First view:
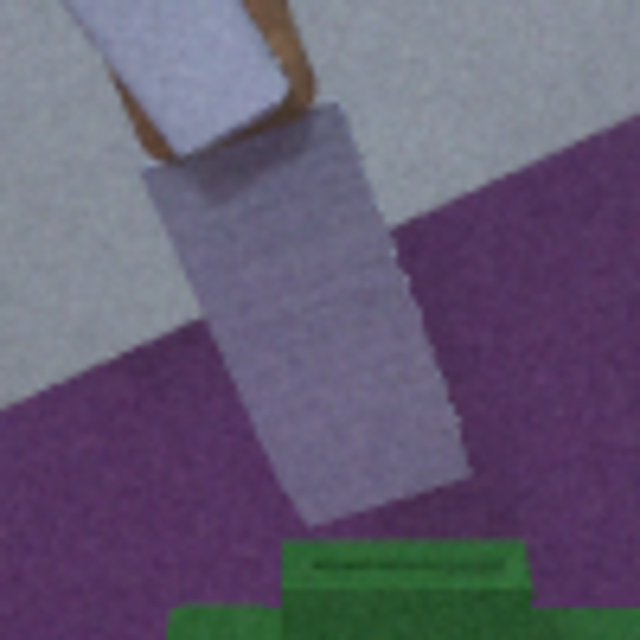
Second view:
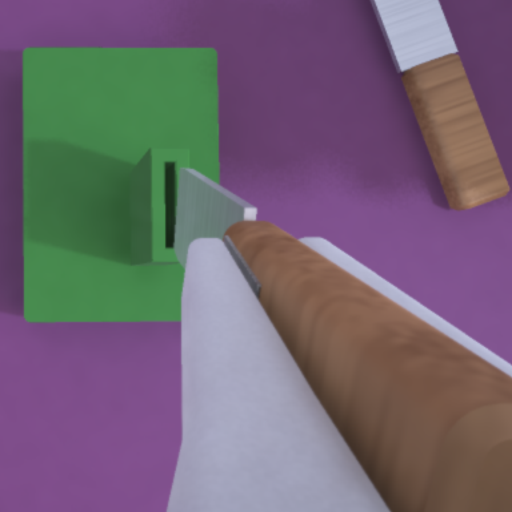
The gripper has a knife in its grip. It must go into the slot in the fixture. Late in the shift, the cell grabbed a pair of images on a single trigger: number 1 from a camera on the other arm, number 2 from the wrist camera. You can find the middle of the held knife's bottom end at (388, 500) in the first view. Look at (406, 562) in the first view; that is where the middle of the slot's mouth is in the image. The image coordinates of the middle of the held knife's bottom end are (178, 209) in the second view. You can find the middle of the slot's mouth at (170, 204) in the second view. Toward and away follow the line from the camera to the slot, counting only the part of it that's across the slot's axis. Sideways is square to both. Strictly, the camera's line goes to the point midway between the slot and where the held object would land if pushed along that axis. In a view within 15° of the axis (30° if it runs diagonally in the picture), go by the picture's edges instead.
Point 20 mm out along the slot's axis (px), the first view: (410, 442)
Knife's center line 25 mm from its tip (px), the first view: (326, 348)
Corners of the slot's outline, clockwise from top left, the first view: (313, 556), (498, 557), (500, 569), (313, 568)
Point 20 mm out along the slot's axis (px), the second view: (187, 194)
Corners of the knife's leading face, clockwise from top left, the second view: (179, 167), (183, 167), (177, 248), (173, 248)
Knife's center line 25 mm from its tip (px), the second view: (201, 231)
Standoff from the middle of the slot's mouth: 10.6 mm
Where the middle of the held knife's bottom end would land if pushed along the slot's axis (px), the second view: (170, 213)
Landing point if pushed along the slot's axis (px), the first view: (386, 562)

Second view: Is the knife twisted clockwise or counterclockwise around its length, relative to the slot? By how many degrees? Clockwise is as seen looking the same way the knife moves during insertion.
0°

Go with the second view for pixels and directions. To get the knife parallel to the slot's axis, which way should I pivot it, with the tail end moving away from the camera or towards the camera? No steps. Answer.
Away

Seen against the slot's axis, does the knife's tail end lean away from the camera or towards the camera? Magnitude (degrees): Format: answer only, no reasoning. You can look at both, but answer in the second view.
11° towards

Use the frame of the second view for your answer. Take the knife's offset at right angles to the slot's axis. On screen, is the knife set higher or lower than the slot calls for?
lower

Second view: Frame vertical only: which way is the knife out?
Toward the bottom

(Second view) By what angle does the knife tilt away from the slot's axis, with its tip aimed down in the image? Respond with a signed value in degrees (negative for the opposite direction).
-18

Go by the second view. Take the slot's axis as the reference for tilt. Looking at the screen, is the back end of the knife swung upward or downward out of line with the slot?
downward

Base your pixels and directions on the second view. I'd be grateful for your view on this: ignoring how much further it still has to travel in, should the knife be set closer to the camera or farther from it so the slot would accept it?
farther

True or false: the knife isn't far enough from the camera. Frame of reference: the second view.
True
